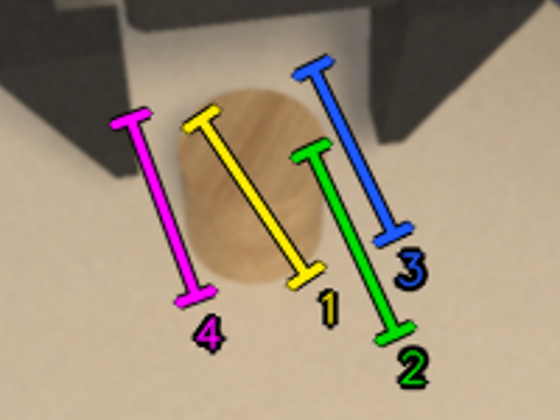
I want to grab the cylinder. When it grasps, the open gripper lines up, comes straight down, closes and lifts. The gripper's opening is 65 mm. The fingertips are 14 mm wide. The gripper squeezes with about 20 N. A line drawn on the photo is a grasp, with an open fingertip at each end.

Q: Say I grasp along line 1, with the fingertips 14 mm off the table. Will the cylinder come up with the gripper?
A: Yes.
